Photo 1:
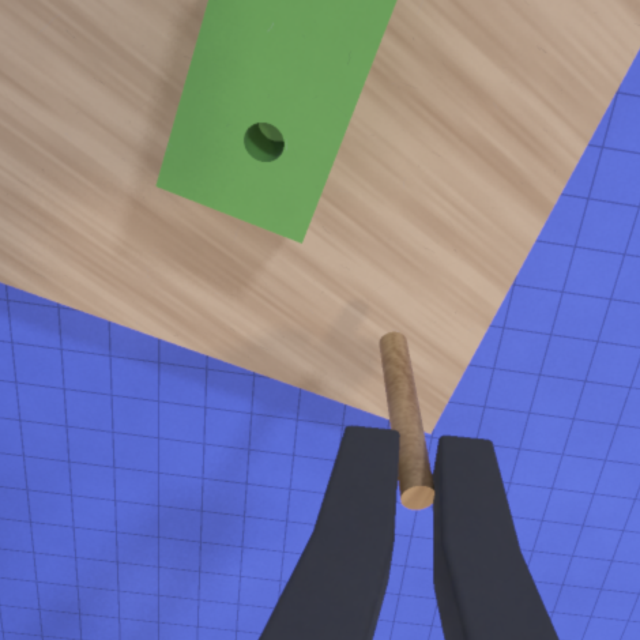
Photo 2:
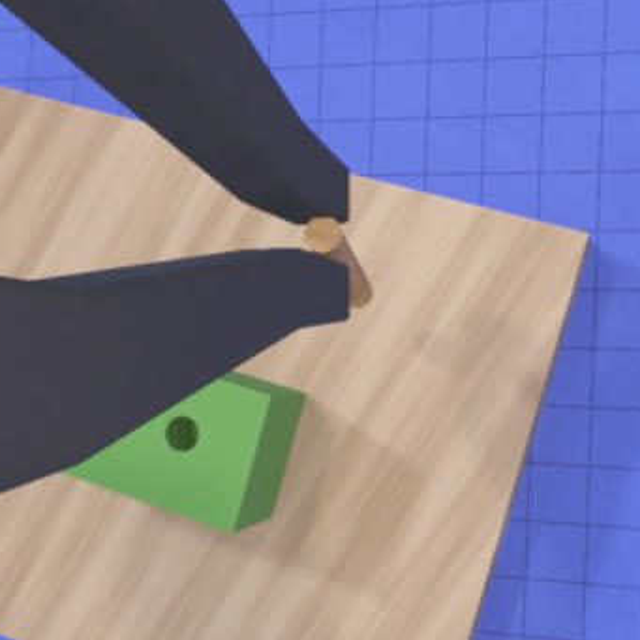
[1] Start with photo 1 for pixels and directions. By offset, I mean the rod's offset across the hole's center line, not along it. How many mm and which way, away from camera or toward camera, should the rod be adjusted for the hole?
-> 29.5 mm toward the camera.
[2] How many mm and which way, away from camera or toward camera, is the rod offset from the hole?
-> 29.5 mm away from the camera.
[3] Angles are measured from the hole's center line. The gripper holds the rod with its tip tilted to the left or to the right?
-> The tip is tilted to the left.
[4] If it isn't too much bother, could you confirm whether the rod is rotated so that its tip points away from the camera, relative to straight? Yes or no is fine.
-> No
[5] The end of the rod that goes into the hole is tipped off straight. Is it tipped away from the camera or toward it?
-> toward
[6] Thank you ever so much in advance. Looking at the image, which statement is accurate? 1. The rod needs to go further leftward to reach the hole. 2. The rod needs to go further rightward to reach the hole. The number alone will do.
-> 1
